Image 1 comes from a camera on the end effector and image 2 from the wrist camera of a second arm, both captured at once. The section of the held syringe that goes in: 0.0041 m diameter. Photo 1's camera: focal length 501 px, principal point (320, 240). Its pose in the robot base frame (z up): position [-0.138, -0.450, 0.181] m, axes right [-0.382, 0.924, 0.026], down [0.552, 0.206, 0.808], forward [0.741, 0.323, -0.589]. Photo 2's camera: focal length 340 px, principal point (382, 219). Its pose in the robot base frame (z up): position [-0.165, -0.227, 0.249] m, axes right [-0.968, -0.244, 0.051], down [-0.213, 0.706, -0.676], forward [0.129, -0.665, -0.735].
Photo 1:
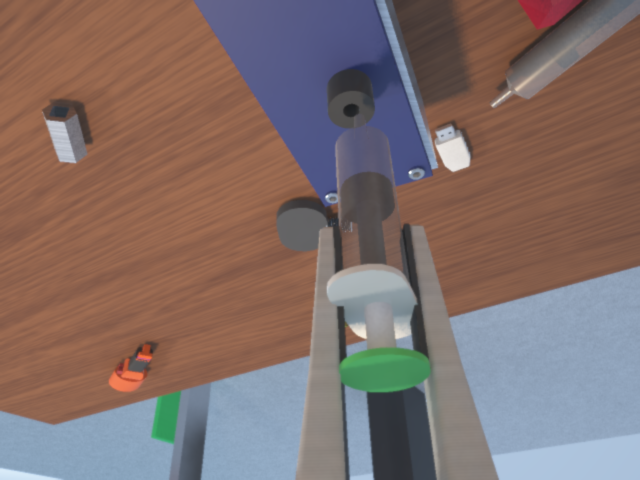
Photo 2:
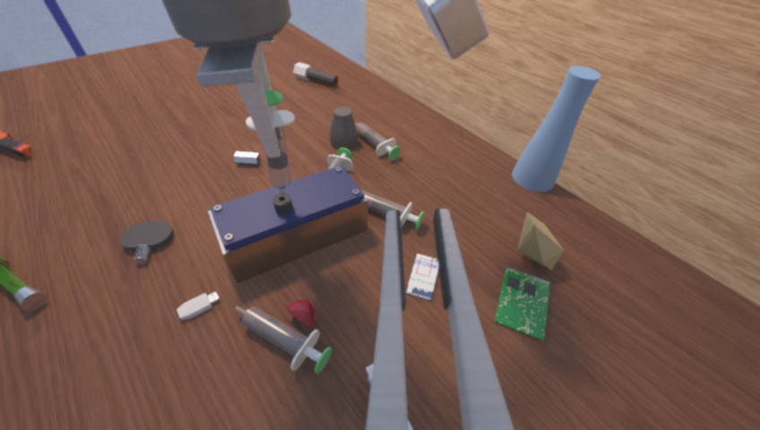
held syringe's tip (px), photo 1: (359, 118)
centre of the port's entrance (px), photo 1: (351, 110)
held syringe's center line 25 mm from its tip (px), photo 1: (365, 177)
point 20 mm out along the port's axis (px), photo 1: (355, 156)
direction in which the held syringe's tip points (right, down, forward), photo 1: [-0.01, -0.78, 0.62]
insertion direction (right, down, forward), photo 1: [-0.03, -0.81, 0.59]
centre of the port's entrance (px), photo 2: (281, 198)
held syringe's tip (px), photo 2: (283, 194)
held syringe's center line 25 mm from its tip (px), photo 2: (279, 168)
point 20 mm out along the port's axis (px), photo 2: (277, 179)
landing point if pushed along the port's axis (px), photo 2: (284, 200)
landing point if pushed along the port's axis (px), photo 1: (357, 104)
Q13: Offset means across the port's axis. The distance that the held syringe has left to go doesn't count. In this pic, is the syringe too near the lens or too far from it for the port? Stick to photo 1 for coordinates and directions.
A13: Too near
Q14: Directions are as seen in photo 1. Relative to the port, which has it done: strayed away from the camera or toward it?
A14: toward
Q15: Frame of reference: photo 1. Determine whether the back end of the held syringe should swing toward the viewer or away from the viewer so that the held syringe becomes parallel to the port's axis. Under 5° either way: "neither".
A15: neither
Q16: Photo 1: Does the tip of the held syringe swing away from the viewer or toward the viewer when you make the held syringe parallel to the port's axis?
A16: toward
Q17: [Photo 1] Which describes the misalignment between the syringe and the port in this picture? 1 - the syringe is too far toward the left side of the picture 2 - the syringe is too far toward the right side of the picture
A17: 2
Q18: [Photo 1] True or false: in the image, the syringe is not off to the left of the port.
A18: True
